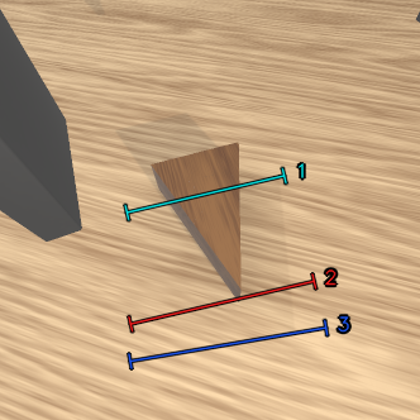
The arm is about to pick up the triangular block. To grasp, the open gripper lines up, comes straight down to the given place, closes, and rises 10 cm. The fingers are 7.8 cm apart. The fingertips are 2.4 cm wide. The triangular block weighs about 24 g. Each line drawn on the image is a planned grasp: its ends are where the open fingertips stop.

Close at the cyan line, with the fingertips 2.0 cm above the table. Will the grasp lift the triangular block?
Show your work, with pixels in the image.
Open fingertips: (127, 212) and (284, 175)
Way in: clear.
The fingers overlap it by 0.4 cm from their tips.
Width at the pads: 3.8 cm
Once gripped, the pads press on it about 20° from head-on.
Weight: about 24 g
Center of mass: (209, 202), 0.1 cm horizontally from the middle of where it's gripped
The pads can hold that.
Answer: Yes
